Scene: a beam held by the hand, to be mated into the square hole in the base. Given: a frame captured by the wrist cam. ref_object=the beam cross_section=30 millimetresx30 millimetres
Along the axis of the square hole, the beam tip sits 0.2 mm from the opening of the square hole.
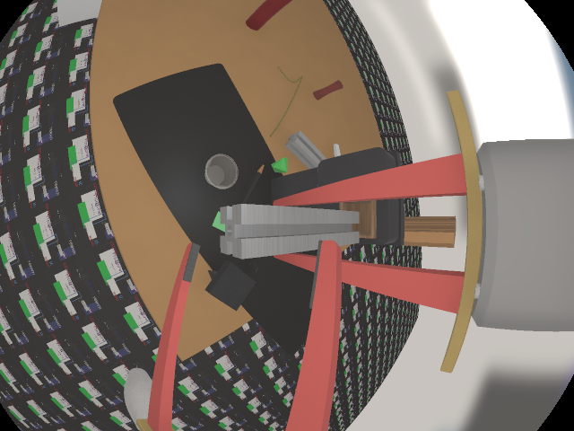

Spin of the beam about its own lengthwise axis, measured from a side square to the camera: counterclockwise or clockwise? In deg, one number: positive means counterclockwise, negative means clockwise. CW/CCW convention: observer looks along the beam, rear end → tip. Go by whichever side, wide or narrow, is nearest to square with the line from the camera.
-2
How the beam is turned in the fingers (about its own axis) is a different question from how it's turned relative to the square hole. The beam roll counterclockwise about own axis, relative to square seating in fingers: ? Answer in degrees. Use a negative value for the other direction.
0
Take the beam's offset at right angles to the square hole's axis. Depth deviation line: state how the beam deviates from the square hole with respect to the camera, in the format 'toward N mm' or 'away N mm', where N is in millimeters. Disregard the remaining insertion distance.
away 11 mm
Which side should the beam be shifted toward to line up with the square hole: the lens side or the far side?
the lens side
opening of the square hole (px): [355, 217]
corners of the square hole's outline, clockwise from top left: [342, 202], [369, 200], [369, 234], [342, 233]
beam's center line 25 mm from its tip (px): [332, 227]
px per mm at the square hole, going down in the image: 1.0
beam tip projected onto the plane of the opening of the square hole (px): [346, 227]
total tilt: 0°
